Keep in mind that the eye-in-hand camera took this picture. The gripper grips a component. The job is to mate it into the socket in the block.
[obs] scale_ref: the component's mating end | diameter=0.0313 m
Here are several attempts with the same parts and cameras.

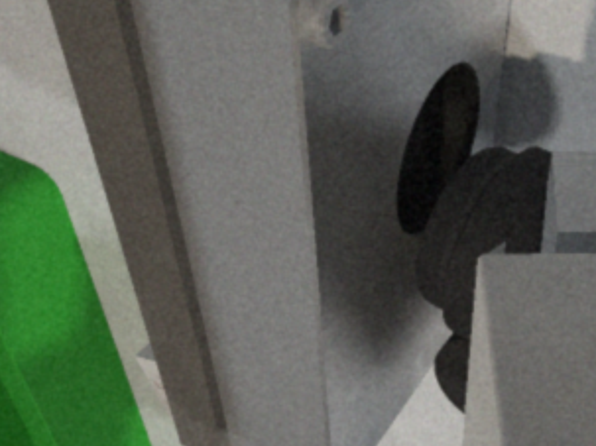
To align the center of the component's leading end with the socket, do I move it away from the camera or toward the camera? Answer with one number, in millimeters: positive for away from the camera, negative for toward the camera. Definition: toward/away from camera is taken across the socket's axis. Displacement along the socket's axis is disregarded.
-4.0

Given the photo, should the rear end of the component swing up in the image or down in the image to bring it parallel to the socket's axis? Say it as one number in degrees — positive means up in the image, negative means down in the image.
+5.4
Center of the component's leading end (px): (461, 223)
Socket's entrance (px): (441, 152)
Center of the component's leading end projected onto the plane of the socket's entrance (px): (428, 211)
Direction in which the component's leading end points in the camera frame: [-0.82, -0.42, 0.40]

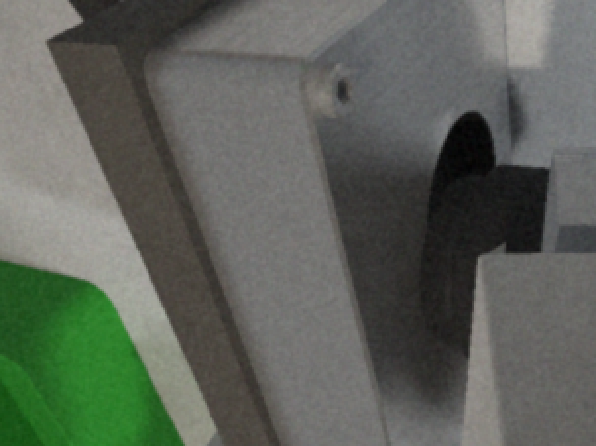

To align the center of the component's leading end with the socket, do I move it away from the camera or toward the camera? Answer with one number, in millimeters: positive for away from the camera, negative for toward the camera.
+1.7

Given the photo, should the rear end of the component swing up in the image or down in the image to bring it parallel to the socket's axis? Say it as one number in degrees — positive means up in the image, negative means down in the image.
-1.9
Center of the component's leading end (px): (454, 259)
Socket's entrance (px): (464, 199)
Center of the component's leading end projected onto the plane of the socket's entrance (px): (451, 259)
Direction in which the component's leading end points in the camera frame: [-0.89, -0.12, 0.43]

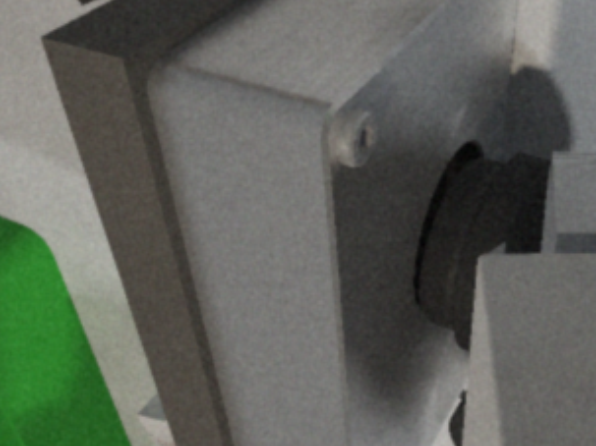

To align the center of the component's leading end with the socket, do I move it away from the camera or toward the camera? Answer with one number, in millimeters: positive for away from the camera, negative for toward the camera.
+0.7

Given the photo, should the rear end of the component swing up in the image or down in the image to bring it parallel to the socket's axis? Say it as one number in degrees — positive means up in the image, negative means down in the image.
+0.1
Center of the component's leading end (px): (454, 239)
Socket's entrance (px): (451, 226)
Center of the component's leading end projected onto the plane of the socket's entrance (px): (447, 237)
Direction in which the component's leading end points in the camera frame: [-0.90, -0.29, 0.33]

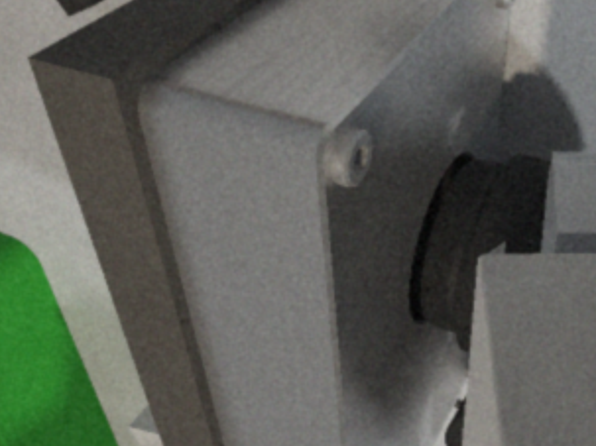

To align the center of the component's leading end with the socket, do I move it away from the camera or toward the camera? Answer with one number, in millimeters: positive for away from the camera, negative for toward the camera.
0.0

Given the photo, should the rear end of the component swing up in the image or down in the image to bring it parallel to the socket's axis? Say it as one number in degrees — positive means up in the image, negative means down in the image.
-0.1
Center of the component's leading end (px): (453, 241)
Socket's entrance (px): (446, 239)
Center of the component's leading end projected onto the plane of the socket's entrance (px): (446, 239)
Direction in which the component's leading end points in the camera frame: [-0.91, -0.27, 0.31]

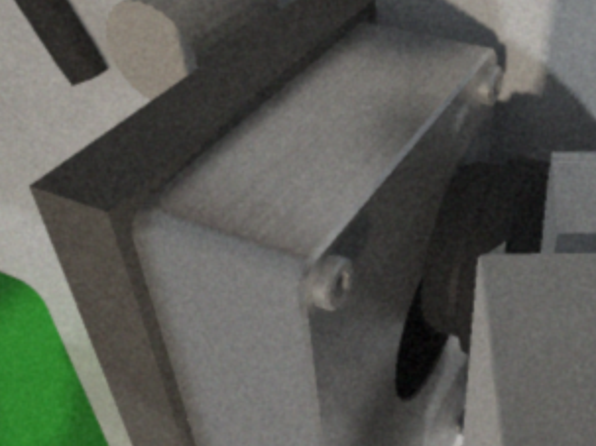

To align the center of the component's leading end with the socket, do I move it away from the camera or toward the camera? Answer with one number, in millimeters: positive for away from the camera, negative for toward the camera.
+5.9

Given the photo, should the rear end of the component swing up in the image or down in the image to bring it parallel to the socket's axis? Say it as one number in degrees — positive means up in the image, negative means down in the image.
-2.1
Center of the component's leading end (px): (452, 244)
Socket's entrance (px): (432, 319)
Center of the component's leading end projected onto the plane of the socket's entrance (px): (447, 243)
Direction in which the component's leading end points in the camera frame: [-0.92, -0.25, 0.31]

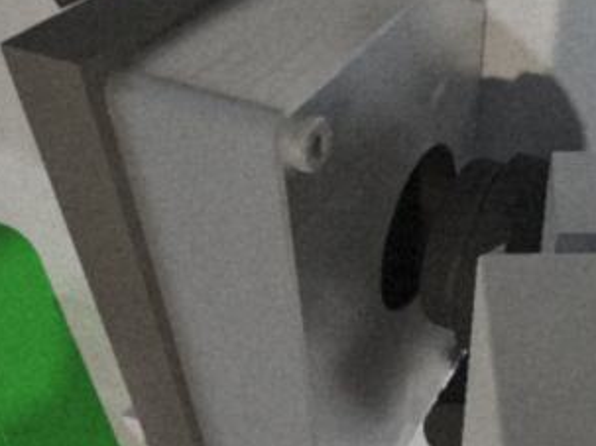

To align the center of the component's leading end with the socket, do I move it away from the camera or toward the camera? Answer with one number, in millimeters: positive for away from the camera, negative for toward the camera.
0.0

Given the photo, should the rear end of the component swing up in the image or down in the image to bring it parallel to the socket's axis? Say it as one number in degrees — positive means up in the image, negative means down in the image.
0.0
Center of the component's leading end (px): (454, 239)
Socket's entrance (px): (421, 229)
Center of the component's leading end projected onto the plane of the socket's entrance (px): (421, 229)
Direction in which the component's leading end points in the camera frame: [-0.90, -0.29, 0.33]

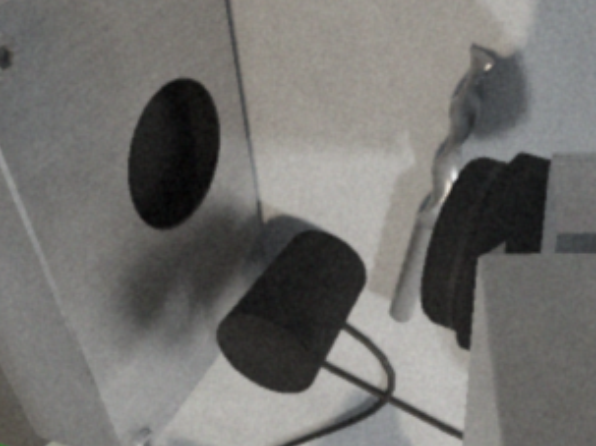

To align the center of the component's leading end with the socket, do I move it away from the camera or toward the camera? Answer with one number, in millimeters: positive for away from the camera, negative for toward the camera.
+6.8

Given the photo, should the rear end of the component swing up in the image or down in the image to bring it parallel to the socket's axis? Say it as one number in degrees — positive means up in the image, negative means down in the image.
+3.8
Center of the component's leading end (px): (454, 238)
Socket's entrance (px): (178, 155)
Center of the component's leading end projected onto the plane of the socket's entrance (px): (155, 166)
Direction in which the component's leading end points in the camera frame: [-0.91, -0.30, 0.30]

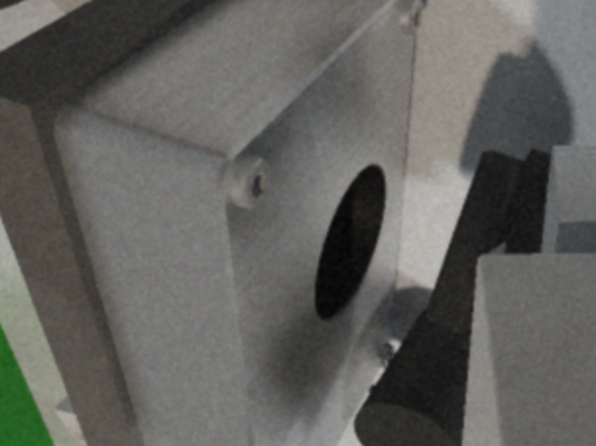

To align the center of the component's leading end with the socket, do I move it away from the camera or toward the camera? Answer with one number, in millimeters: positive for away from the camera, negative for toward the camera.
+13.1

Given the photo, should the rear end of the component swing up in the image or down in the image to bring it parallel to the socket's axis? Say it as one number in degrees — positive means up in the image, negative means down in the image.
+1.3
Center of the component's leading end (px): (454, 233)
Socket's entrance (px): (353, 243)
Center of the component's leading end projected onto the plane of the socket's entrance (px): (344, 198)
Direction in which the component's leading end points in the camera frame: [-0.94, -0.33, 0.03]
